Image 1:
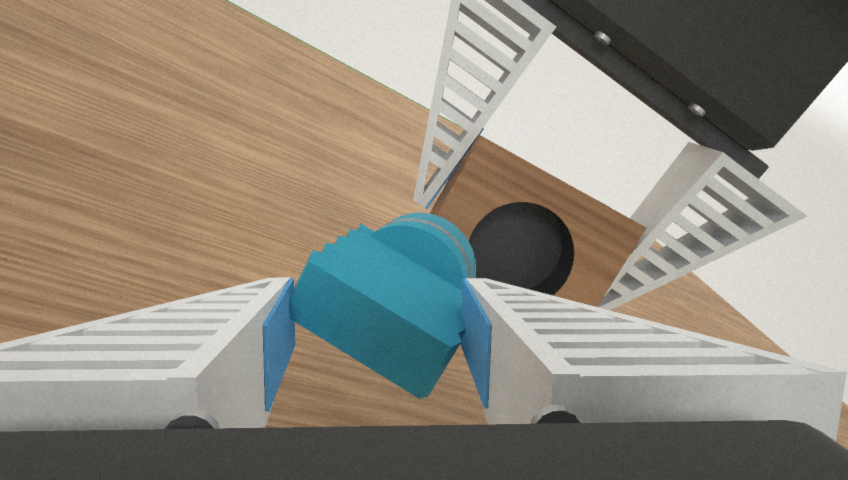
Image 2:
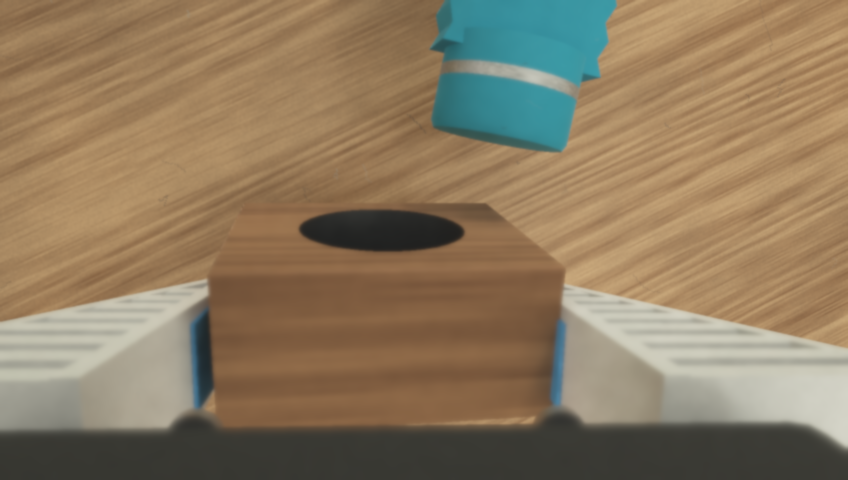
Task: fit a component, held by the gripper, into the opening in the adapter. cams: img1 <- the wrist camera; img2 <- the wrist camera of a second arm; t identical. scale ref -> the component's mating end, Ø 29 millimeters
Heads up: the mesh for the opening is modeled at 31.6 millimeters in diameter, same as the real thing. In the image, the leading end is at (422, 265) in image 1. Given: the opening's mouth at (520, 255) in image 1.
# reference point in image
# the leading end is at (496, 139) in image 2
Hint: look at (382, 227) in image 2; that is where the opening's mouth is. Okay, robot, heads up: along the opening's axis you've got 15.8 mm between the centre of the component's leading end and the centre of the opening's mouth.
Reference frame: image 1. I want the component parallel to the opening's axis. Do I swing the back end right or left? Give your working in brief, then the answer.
Leading end at (422, 265)
30 mm back along its center line: (391, 300)
If it were straight, that would be at (422, 297)
The difference has a component of 30.8 px left
At about 4.6 px/mm, that's 30.8 / 4.6 = 6.7 mm
Its back end leans asin(6.7 / 30) = 13° that way, so its leading end points right
Final answer: Right

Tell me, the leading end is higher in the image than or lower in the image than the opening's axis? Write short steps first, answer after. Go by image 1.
Leading end at (422, 265), opening at (520, 255)
Gap along the axis ≈ 15.8 mm
Pushed straight in, it lands at (422, 252)
Its miss has a component of 2.7 px up in the image
Scale that way ≈ 3.36 px/mm
Offset = 2.7 / 3.36 = 0.8 mm
Final answer: Higher

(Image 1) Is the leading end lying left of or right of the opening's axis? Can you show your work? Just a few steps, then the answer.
Leading end at (422, 265), opening at (520, 255)
Gap along the axis ≈ 15.8 mm
Pushed straight in, it lands at (422, 252)
Its miss has a component of 97.5 px left
Scale that way ≈ 3.44 px/mm
Offset = 97.5 / 3.44 = 28.3 mm
Final answer: Left

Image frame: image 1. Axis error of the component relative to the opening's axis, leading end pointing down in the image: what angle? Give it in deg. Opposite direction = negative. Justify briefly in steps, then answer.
Leading end at (422, 265)
30 mm back along its center line: (391, 300)
If it were straight, that would be at (422, 297)
The difference has a component of 3.6 px down in the image
At about 4.43 px/mm, that's 3.6 / 4.43 = 0.8 mm
Its back end leans asin(0.8 / 30) = 2° that way, so its leading end points up in the image
Final answer: -2
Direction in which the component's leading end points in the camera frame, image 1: [0.22, -0.21, 0.95]
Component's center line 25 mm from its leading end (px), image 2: (521, 20)
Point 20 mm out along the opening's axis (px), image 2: (384, 121)
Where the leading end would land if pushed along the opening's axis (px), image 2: (491, 212)
